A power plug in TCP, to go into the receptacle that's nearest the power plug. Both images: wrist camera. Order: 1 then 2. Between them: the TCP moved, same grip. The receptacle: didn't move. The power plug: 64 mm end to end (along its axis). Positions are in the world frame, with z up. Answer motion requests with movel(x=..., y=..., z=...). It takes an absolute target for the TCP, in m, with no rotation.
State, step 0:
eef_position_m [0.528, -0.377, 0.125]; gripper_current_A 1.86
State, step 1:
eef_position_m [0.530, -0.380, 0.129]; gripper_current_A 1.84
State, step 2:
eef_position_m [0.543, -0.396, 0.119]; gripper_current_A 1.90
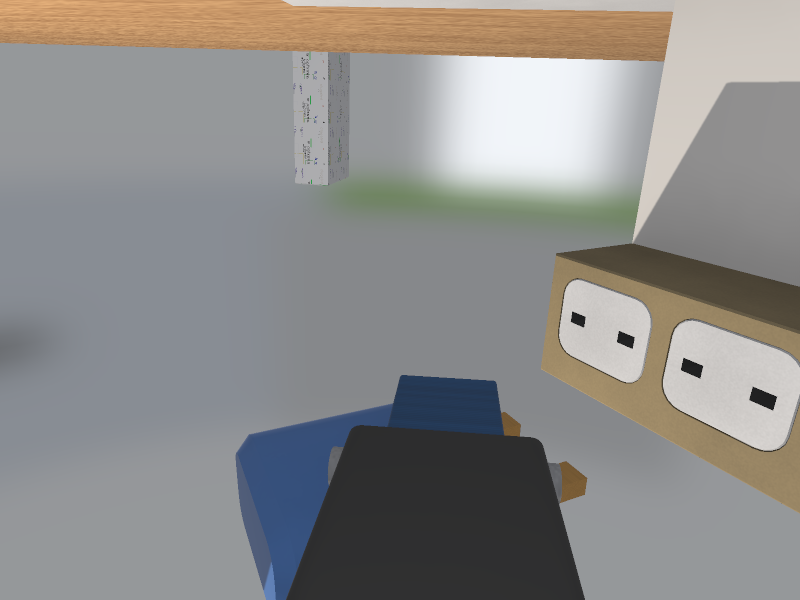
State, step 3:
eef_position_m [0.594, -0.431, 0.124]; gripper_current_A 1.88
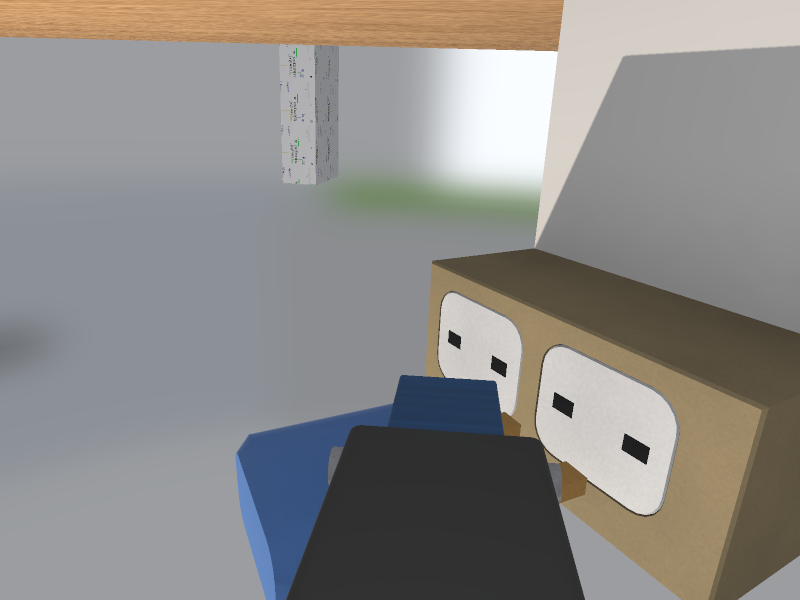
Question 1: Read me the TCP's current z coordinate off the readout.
0.124 m
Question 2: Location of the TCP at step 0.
[0.528, -0.377, 0.125]
